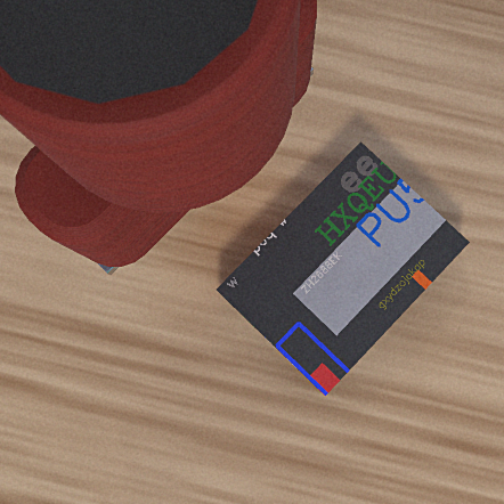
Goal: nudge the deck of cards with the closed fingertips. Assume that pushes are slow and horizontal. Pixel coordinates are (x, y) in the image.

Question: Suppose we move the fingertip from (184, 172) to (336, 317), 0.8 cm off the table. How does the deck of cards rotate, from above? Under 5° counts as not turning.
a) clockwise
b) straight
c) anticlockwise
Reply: c
